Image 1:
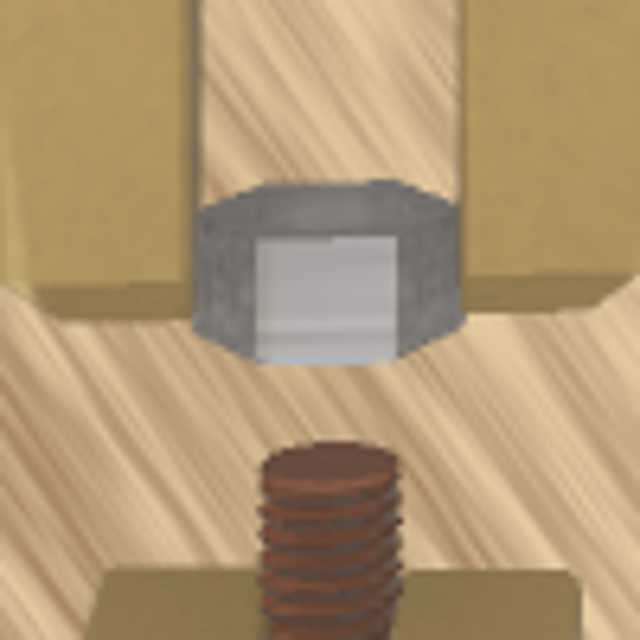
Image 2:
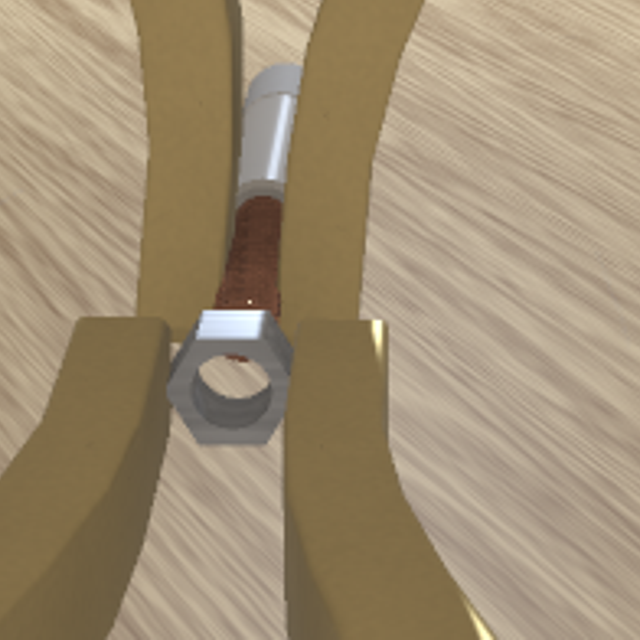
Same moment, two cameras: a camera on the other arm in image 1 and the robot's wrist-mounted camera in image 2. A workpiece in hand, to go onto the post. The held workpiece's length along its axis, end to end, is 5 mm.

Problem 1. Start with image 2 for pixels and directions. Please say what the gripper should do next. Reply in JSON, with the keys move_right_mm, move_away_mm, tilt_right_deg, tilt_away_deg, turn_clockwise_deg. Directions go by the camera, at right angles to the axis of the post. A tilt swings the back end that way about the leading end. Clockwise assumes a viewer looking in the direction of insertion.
{"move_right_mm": 0.0, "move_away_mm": 0.0, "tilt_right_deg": 0, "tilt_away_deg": 0, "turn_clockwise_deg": 0}
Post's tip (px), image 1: x=329, y=461
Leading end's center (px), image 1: x=328, y=333
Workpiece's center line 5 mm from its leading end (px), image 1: x=327, y=211
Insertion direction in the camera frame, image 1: [0.00, 1.00, 0.04]
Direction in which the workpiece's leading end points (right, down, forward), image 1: [0.00, 1.00, 0.04]
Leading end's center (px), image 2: x=237, y=361
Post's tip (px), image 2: x=242, y=332
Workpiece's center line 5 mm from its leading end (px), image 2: x=231, y=391
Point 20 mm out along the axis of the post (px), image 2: x=219, y=453
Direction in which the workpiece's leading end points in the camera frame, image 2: [0.01, -0.22, 0.98]
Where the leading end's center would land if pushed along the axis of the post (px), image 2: x=242, y=332
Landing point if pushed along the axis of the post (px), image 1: x=329, y=461
